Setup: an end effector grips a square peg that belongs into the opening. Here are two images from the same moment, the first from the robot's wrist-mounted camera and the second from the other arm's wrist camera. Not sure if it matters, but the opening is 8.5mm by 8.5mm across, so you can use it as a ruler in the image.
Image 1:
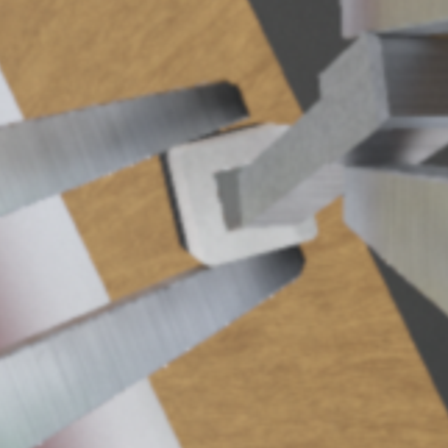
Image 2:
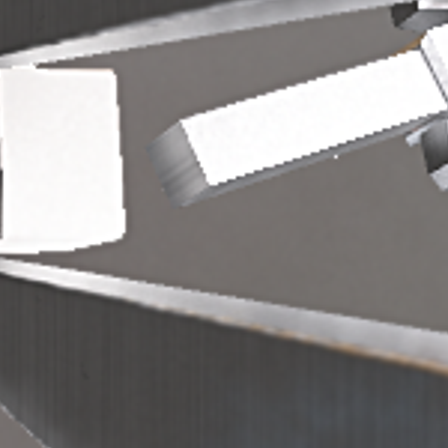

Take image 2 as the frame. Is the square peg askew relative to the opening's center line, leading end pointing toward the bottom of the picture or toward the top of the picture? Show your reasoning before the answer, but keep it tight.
Leading end at (176, 165)
30 mm back along its center line: (376, 103)
If it were straight, that would be at (420, 166)
The difference has a component of 64.0 px toward the top of the picture
At about 8.84 px/mm, that's 64.0 / 8.84 = 7.2 mm
Its rear end leans asin(7.2 / 30) = 14° that way, so its leading end points toward the bottom of the picture
Answer: down
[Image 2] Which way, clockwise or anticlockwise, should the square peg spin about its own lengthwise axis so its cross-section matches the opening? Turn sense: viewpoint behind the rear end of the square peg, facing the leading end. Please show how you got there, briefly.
Across its leading end, its midline runs from (162, 134) to (191, 197)
Matched to the opening, that would run from (166, 131) to (187, 199)
So it's rolled about 12° clockwise
Answer: anticlockwise
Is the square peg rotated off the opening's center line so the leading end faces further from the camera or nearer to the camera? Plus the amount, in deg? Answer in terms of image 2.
12° nearer
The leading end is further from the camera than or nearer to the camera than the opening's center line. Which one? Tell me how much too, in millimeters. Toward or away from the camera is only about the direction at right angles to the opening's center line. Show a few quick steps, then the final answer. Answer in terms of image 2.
Leading end at (176, 165), opening at (86, 164)
Gap along the axis ≈ 10.5 mm
Pushed straight in, it lands at (85, 165)
Its miss has a component of 0.9 px further from the camera
Scale that way ≈ 3.85 px/mm
Offset = 0.9 / 3.85 = 0.2 mm
Answer: 0.2 mm further
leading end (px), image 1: (267, 200)
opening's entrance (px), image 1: (249, 195)
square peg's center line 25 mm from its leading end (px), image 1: (330, 149)
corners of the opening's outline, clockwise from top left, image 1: (213, 173), (271, 158), (285, 216), (227, 231)
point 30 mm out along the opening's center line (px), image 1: (298, 210)
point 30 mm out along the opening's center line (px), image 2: (339, 164)
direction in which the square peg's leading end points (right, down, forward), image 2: [-0.84, 0.24, -0.49]
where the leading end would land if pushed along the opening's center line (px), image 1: (251, 195)
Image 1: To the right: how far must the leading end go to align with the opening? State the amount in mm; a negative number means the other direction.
-0.3
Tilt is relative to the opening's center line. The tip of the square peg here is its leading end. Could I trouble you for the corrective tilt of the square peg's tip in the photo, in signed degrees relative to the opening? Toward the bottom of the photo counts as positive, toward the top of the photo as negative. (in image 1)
-18°
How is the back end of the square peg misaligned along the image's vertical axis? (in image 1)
Tilted up
